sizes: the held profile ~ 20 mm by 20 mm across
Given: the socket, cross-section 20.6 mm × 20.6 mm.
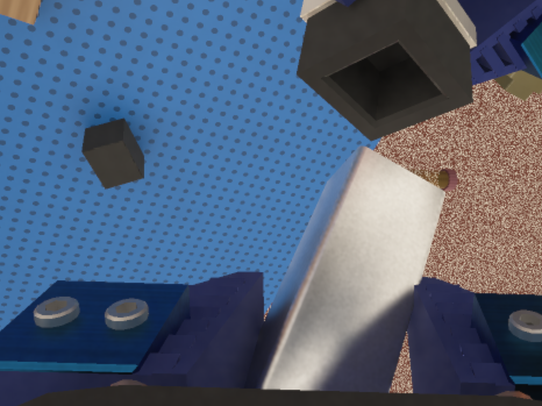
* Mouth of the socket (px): (385, 88)
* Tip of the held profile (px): (382, 188)
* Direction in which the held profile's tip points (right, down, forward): [0.33, -0.76, 0.56]
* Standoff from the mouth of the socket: 31 mm
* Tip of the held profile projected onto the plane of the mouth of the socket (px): (389, 79)
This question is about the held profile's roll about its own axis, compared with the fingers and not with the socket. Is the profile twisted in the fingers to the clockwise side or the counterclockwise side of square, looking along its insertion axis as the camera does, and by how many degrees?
the clockwise side, 23 degrees
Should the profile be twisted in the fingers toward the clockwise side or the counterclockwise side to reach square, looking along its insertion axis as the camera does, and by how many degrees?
the counterclockwise side, 23 degrees
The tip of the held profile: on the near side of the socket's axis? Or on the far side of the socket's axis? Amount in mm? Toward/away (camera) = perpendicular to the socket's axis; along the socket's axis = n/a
Near side, 3 mm
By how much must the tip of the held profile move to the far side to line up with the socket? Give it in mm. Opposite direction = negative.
3
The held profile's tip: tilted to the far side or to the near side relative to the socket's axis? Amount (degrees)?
Far side, 1°
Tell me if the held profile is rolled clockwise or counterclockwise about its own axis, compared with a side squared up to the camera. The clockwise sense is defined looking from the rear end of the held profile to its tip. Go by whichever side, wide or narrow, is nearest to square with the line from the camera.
Clockwise
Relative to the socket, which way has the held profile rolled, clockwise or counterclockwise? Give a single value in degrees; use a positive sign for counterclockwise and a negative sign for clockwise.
29
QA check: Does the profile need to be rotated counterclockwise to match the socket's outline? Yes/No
No
